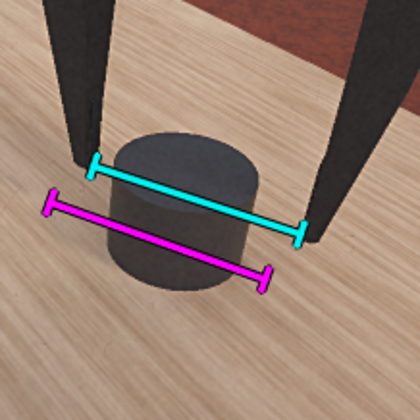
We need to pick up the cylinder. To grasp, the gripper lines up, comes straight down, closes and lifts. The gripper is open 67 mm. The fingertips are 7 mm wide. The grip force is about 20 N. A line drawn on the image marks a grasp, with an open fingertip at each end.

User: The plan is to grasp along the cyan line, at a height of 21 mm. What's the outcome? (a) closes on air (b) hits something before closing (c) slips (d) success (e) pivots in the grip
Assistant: d
